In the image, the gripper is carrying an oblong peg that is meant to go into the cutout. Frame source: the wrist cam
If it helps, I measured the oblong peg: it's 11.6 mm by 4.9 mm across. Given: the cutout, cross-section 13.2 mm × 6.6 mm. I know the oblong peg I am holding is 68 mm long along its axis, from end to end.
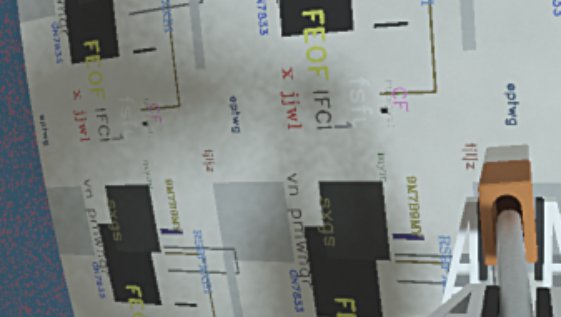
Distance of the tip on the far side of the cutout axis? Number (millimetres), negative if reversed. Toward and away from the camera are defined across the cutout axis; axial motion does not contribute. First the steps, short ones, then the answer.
Tip at x=508, y=235, cutout at x=507, y=224
Gap along the axis ≈ 2.6 mm
Pushed straight in, it lands at x=508, y=232
Its miss has a component of 7.5 px further from the camera
Scale that way ≈ 4.49 px/mm
Offset = 7.5 / 4.49 = 1.7 mm
Answer: 1.7
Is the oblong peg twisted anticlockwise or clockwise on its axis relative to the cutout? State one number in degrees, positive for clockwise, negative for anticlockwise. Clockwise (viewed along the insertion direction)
6
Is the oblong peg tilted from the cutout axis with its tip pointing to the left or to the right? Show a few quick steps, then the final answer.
Tip at x=508, y=235
30 mm back along its center line: x=512, y=282
If it were straight, that would be at x=506, y=284
The difference has a component of 5.6 px to the right
At about 5.66 px/mm, that's 5.6 / 5.66 = 1.0 mm
Its rear end leans asin(1.0 / 30) = 2° that way, so its tip points to the left
Answer: left
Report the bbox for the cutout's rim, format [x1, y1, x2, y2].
[491, 194, 524, 253]
